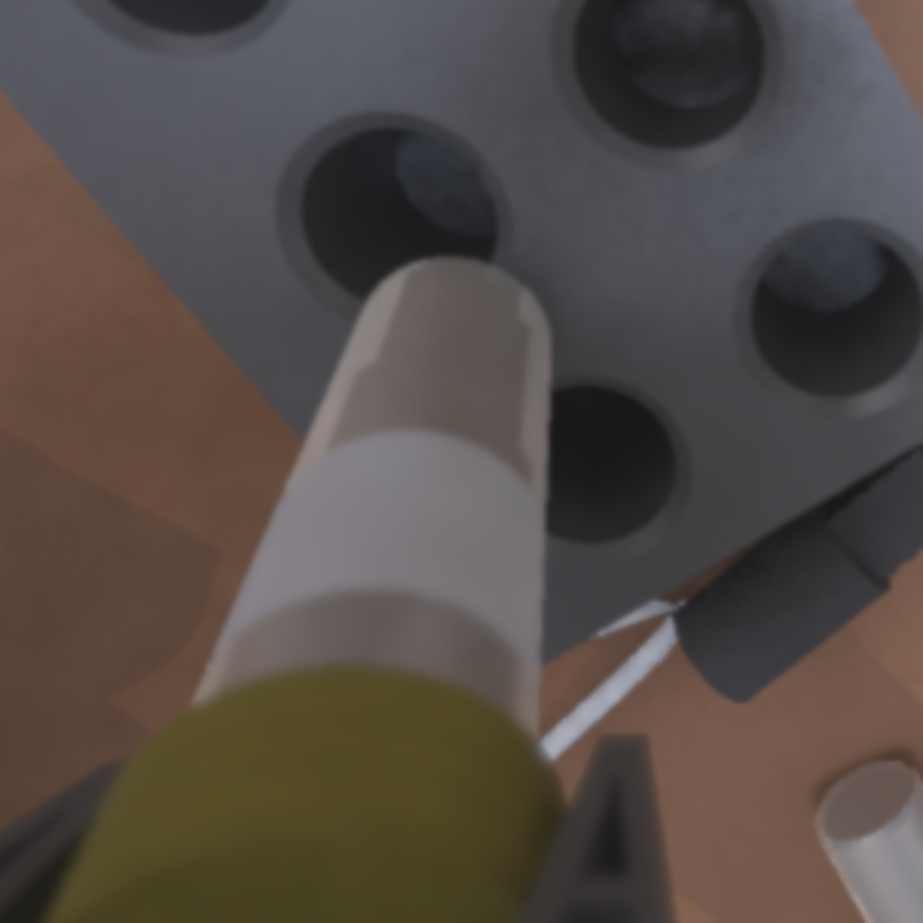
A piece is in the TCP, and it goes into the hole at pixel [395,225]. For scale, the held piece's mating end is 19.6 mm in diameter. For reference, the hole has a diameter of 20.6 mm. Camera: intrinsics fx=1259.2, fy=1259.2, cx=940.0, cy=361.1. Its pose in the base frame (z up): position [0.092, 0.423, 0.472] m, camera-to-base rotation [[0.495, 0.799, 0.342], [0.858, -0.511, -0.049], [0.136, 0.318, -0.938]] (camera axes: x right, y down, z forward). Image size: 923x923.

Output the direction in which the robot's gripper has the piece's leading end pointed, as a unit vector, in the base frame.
[-0.12, -0.08, -0.99]

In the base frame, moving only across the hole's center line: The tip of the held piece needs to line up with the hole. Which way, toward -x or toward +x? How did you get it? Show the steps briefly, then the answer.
Move to the right ≈ -5.8 mm, along [0.50, 0.87, 0.00]
Move toward the bottom of the picture ≈ -12.1 mm, along [0.87, -0.50, 0.00]
x: -5.8 × 0.5 + -12.1 × 0.87 = -13.4 mm
Answer: -x

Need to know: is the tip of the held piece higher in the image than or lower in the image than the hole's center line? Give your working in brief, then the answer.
Leading end at [456, 340], hole at [395, 225]
Gap along the axis ≈ 4.1 mm
Pushed straight in, it lands at [465, 329]
Its miss has a component of 107.0 px toward the bottom of the picture
Scale that way ≈ 8.87 px/mm
Offset = 107.0 / 8.87 = 12.1 mm
Answer: lower

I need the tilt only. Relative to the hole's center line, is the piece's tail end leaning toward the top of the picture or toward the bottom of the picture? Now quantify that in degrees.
down, 4°

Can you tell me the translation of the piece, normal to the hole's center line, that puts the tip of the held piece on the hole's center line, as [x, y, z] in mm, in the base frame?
[-13.4, 1.0, 0.0]

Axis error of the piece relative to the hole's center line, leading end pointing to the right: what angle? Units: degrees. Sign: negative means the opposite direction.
-7

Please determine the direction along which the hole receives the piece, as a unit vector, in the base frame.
[0.00, 0.00, -1.00]
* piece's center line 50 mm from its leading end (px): [402, 585]
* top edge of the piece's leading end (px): [446, 264]
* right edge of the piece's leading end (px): [541, 333]
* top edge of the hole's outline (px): [382, 130]
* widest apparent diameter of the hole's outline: 205 px
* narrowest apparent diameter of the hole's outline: 180 px
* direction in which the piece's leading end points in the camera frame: [-0.26, -0.37, 0.89]
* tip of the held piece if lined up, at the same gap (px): [385, 234]
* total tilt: 8°
